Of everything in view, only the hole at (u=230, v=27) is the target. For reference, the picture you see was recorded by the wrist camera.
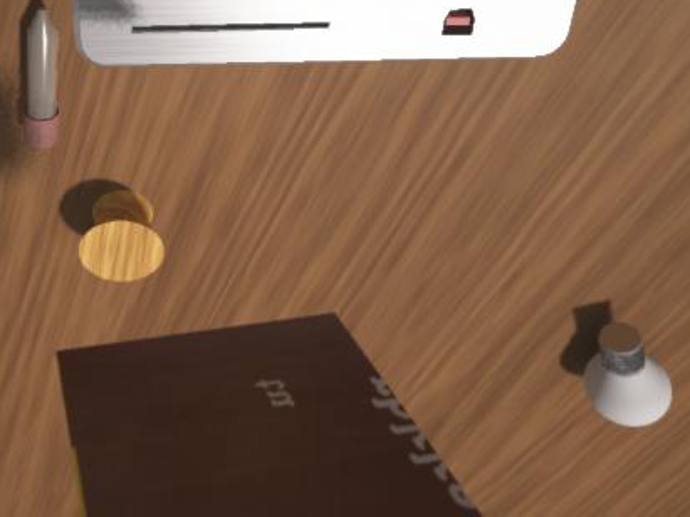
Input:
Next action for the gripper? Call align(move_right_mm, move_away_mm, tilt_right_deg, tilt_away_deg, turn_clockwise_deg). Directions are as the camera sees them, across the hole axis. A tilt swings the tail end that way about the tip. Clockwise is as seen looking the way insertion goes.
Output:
align(16.9, -20.6, -13, 6, -1)
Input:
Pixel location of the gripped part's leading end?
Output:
(199, 332)
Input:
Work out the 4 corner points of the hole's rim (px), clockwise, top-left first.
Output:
(136, 27), (325, 23), (324, 27), (136, 31)
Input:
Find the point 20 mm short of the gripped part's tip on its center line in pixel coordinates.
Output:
(231, 404)
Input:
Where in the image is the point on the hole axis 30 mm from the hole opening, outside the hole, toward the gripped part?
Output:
(241, 73)
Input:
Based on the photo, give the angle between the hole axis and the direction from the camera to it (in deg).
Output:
23
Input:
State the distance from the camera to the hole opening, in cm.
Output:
22.5 cm
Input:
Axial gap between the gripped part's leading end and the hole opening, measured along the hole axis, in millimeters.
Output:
94.6 mm
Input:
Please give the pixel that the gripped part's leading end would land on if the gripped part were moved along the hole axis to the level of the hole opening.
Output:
(181, 101)
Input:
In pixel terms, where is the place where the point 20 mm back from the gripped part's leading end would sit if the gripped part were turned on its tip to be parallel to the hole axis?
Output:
(206, 418)
